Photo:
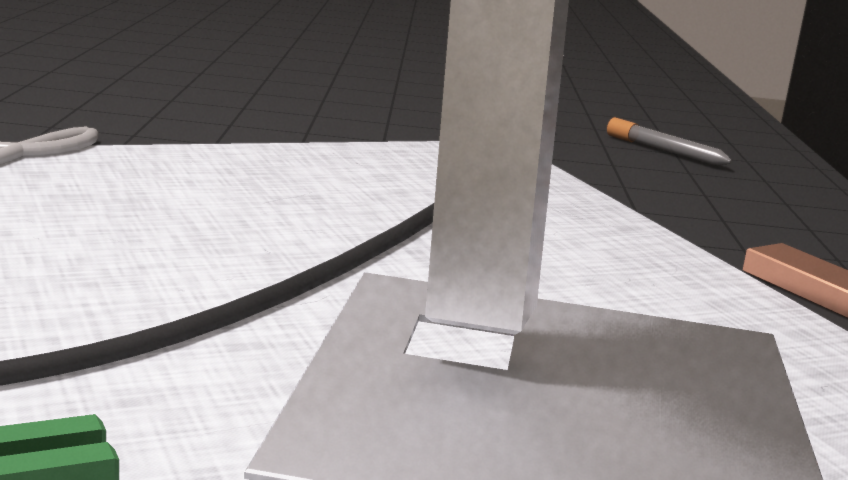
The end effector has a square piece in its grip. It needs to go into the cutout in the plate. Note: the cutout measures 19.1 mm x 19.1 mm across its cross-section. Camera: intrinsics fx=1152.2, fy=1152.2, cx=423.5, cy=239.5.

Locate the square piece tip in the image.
(482, 316)

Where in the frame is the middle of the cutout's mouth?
(461, 340)

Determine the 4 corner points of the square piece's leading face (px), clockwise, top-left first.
(451, 300), (529, 311), (515, 334), (432, 321)

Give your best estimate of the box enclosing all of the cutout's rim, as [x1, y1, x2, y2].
[403, 314, 515, 369]

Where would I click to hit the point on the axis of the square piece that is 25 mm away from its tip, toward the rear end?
(494, 182)

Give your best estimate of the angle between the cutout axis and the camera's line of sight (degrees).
66.2

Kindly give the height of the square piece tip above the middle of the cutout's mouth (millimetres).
7

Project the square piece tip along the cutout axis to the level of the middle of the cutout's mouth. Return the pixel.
(477, 351)

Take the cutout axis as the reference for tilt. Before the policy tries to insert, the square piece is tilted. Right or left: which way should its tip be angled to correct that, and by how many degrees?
Left, 1.8 degrees

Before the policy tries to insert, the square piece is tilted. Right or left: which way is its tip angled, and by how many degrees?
Right, 1.8 degrees

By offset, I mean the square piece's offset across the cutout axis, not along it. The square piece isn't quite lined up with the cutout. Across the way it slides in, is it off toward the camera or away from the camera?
toward

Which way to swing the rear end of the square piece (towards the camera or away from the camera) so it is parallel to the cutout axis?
Towards

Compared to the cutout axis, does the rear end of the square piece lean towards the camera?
No

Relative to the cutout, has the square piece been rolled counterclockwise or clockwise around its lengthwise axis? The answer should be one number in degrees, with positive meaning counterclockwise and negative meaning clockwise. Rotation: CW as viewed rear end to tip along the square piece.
-6.4

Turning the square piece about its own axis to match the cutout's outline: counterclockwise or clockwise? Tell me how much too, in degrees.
6.4° counterclockwise

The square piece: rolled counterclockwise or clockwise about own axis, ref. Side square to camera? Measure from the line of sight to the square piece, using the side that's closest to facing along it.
Clockwise

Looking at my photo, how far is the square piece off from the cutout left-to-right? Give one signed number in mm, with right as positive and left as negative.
+3 mm

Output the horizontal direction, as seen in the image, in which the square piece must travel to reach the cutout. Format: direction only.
left
